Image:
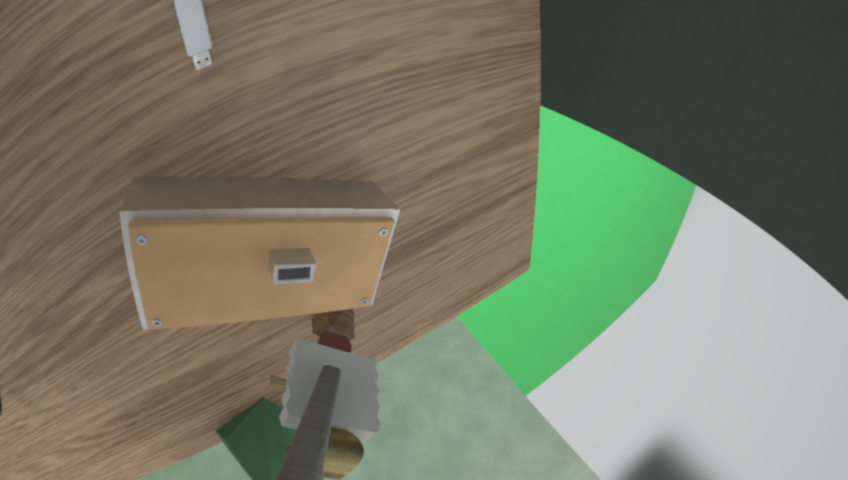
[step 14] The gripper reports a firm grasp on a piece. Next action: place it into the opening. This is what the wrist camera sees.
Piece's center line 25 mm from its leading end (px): (331, 392)
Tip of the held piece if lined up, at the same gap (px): (315, 323)
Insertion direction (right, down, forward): [-0.52, -0.54, 0.66]
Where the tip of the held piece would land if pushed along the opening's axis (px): (312, 288)

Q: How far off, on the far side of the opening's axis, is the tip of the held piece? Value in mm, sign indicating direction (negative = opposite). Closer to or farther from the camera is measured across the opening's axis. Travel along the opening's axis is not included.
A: 11.3
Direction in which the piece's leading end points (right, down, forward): [-0.12, -0.59, 0.80]
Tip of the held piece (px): (335, 335)

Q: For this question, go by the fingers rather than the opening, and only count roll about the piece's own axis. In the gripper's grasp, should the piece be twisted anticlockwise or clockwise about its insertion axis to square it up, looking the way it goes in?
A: Anticlockwise

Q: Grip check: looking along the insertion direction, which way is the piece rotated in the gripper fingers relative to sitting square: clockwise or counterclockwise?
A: Clockwise
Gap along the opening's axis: 28.8 mm
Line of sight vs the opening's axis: 41 degrees

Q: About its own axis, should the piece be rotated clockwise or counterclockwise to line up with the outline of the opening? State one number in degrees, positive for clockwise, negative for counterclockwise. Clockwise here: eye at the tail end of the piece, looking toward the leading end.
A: -11

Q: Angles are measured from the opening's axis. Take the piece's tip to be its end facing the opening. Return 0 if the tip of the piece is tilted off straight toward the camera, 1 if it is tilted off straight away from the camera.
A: 1

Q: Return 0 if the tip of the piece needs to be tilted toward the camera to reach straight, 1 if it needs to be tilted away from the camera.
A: 0

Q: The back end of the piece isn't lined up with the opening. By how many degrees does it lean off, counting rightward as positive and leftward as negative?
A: -24°

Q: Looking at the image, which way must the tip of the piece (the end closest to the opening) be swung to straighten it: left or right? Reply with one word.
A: left
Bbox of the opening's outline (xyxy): [278, 267, 311, 280]
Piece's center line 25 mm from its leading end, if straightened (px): (361, 386)
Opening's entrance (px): (294, 274)
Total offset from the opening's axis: 12.3 mm
